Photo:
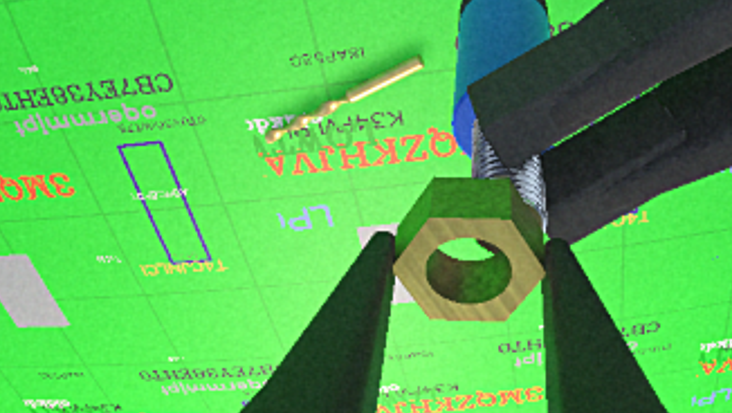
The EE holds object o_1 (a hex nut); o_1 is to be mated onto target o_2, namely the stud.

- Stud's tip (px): (508, 228)
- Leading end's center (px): (470, 229)
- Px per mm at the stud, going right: 6.6
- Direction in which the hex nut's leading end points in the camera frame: [0.06, -0.43, 0.90]
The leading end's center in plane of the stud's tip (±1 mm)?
Yes
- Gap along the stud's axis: 0.4 mm
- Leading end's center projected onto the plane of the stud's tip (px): (470, 227)
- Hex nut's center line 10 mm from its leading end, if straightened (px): (468, 271)
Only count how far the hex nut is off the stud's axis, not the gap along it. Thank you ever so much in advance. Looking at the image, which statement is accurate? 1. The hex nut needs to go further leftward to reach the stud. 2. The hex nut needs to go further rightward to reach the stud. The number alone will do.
2
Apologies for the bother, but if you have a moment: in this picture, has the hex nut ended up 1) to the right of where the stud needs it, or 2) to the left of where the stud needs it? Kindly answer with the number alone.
2
